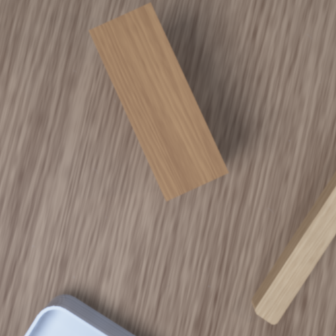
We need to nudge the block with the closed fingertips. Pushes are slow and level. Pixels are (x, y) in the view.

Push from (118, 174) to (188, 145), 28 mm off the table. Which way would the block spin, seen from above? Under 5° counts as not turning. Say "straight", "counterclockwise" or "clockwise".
counterclockwise
